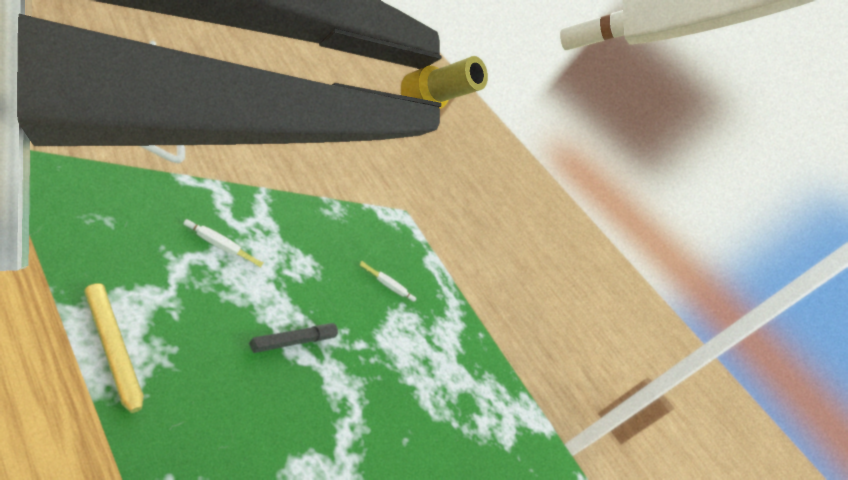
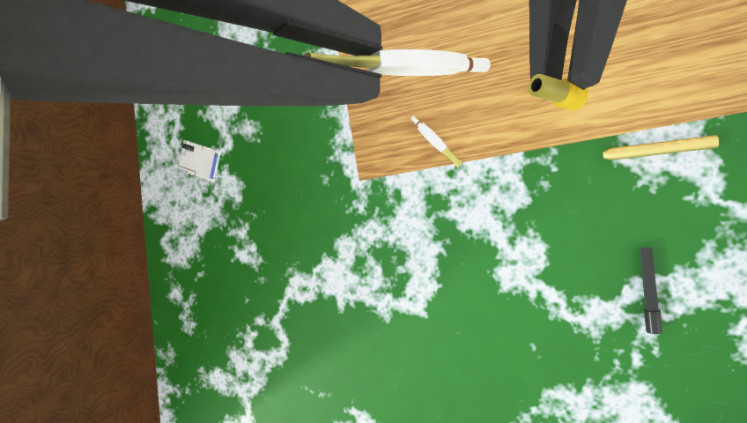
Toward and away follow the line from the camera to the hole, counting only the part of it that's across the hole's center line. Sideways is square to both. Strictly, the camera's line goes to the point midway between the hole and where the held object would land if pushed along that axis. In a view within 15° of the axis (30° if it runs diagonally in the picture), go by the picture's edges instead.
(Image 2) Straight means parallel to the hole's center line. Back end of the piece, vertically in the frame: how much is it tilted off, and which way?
10°, down
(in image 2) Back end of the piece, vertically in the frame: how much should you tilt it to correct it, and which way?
10°, up
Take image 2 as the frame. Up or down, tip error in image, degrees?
Up 10°
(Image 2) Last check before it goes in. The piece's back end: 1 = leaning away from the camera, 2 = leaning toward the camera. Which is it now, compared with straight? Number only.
2
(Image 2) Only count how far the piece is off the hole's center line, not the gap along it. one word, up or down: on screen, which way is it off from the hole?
up
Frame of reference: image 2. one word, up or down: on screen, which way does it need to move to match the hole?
down
